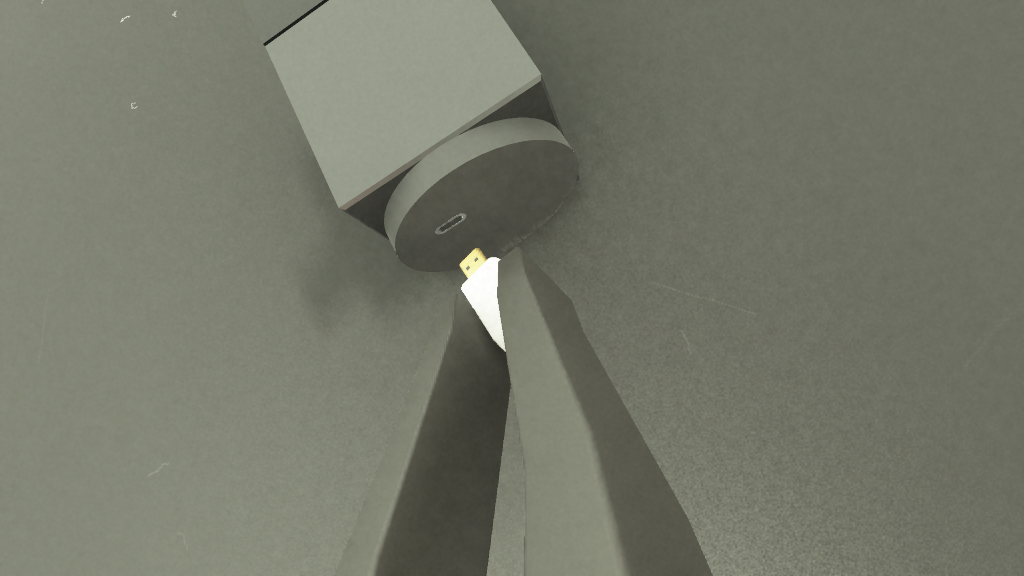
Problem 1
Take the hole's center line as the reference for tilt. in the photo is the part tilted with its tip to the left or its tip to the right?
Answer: left
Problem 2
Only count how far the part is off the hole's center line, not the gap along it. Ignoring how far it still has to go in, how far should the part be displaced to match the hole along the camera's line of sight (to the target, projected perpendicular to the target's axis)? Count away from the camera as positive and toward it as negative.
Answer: -1.2 mm
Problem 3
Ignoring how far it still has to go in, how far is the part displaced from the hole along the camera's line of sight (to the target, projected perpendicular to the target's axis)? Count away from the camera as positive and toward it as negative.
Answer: +1.2 mm
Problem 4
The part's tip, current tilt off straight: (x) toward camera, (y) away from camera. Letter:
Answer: y
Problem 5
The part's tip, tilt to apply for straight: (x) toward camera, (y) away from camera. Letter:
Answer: x
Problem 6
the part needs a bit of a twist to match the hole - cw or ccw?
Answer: cw
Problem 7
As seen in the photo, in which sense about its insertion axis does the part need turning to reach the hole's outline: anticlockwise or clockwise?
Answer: clockwise
